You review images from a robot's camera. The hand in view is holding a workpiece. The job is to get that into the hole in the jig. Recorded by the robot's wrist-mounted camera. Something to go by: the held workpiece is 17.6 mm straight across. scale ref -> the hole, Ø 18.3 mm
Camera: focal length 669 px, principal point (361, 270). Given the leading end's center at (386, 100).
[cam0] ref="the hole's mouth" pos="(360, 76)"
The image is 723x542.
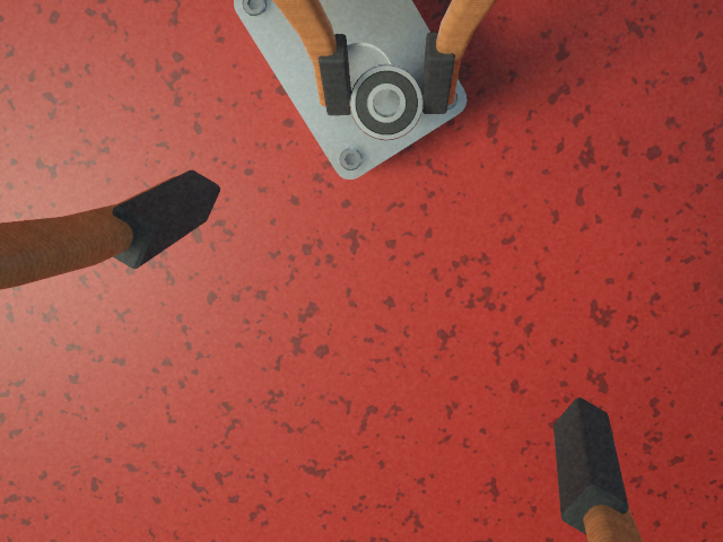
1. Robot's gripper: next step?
Tilt the workpiece's tail end 7° up in the image, pivoting on its leading end. Shift the workpiece 7.4 mm left and 7.5 mm up in the image. Then slide it straight in.
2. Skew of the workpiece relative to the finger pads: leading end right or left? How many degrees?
0°
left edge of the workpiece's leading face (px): (351, 100)
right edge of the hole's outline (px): (393, 76)
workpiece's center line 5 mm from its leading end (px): (386, 102)
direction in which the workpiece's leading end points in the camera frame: [0.04, -0.32, 0.95]
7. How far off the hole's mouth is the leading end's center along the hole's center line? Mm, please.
Hard to tell from nearly end-on: probably 14 to 35 mm. A look from the side would settle it.
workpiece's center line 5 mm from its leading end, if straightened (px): (386, 99)
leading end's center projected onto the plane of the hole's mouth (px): (386, 104)
